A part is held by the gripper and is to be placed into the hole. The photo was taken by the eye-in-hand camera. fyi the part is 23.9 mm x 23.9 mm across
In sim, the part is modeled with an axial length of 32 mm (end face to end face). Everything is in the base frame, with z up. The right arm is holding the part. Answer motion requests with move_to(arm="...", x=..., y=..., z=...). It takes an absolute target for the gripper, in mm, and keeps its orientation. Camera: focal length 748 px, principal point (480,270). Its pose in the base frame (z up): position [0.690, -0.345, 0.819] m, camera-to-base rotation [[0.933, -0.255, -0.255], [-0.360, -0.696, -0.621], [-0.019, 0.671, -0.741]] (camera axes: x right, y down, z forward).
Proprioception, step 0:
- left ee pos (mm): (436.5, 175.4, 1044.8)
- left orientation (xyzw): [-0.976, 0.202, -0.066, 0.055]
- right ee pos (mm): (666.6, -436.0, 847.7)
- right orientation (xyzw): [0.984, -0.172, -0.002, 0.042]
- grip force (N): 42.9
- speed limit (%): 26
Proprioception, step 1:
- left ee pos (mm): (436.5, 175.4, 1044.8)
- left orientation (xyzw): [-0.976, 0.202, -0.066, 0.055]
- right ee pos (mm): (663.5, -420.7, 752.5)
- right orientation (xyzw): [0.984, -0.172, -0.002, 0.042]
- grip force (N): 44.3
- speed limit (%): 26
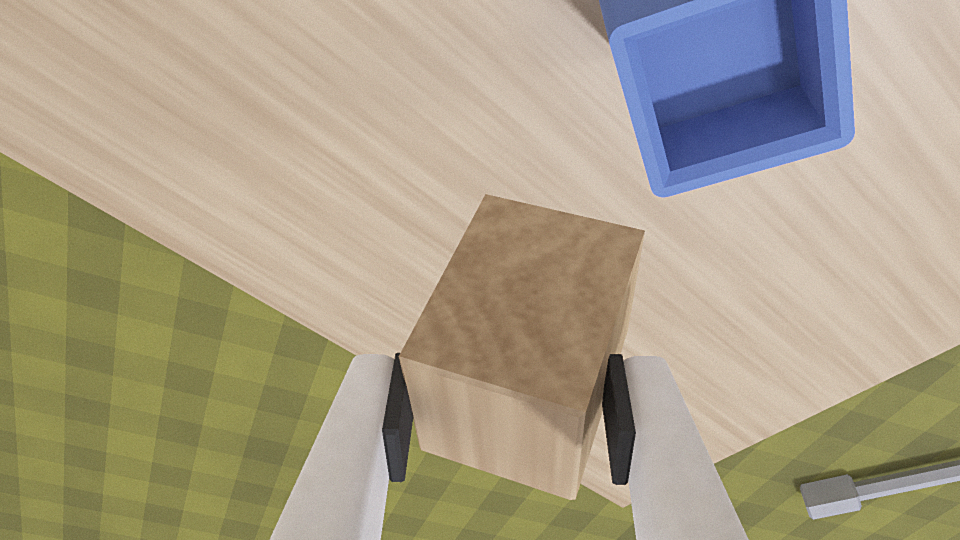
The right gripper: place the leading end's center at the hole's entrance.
move_to(arm="right", x=696.8, y=-414.7, z=729.1)
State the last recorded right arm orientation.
[0.984, -0.172, -0.002, 0.042]
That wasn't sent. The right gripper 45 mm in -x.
move_to(arm="right", x=618.5, y=-420.7, z=752.5)
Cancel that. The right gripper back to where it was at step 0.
move_to(arm="right", x=666.6, y=-436.0, z=847.7)
